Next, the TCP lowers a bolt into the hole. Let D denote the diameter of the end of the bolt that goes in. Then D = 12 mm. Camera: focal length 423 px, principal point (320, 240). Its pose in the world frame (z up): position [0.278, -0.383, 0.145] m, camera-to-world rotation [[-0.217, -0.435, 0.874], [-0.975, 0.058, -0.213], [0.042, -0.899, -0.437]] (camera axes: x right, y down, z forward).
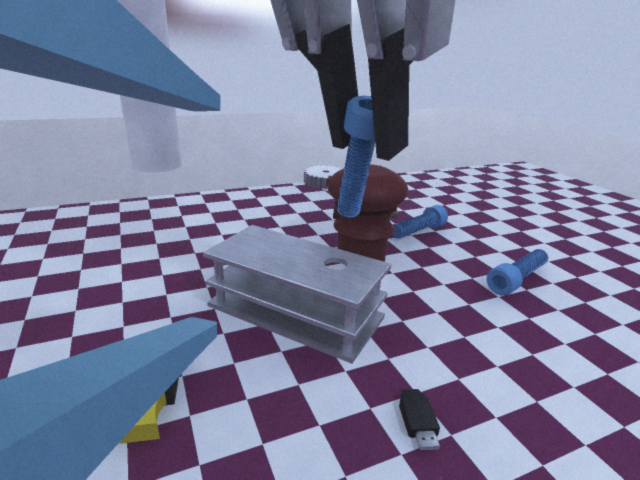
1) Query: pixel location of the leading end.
(348, 210)
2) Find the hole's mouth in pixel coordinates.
(335, 263)
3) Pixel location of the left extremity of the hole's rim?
(323, 262)
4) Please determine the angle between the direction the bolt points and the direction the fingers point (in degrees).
16°
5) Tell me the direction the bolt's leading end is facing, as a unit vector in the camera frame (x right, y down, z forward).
[-0.11, 0.72, 0.69]
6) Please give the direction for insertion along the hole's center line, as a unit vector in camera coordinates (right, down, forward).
[-0.04, 0.90, 0.44]
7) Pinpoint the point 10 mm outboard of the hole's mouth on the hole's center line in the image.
(337, 246)
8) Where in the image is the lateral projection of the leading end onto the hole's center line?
(339, 213)
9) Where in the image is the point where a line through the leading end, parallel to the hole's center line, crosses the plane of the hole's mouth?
(344, 259)
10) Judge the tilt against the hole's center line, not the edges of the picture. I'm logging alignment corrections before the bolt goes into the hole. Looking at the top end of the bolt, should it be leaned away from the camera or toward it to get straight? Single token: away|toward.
away
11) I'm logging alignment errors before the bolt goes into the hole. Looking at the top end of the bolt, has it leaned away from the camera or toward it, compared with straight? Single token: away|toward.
toward
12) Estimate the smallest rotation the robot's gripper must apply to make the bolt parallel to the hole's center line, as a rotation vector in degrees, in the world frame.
[0, 18, 0]
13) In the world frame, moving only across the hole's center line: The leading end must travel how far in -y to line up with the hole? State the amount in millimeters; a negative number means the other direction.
-5.7
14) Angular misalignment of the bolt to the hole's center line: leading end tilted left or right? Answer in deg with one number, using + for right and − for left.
-5
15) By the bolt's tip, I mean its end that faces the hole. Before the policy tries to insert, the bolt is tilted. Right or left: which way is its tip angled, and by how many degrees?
Left, 5 degrees
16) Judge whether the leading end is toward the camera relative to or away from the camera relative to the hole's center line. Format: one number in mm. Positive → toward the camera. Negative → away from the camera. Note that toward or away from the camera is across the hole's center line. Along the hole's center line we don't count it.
-5.1
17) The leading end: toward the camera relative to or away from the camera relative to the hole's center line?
away
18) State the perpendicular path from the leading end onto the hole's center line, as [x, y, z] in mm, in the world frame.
[-3.6, 5.7, 0.0]
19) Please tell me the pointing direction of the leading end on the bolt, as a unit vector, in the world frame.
[0.31, 0.00, -0.95]
